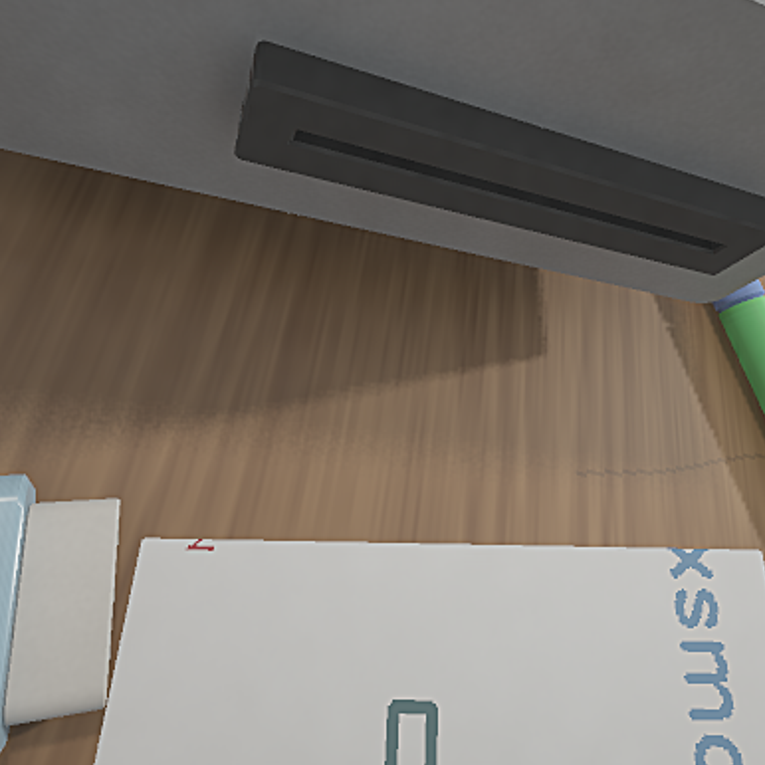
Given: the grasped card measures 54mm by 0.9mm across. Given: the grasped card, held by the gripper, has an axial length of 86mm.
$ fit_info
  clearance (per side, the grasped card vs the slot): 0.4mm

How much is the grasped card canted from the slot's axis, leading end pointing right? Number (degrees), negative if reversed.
1
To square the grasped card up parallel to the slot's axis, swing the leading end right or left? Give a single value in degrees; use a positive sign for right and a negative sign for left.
-1
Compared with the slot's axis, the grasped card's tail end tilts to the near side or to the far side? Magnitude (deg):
Near side, 1°
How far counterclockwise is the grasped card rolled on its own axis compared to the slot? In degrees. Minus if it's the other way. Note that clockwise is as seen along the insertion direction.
23
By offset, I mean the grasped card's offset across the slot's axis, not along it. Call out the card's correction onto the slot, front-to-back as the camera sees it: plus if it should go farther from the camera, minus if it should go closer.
+1.7 mm
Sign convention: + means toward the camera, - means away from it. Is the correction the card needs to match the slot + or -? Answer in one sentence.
The correction is -.
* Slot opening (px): (534, 201)
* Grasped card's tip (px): (450, 544)
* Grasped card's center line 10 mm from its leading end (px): (449, 675)
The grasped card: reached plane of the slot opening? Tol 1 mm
No
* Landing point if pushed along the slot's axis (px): (447, 197)
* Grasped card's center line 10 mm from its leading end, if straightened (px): (452, 675)
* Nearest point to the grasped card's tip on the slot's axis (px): (563, 544)
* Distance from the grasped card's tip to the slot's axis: 10.0 mm
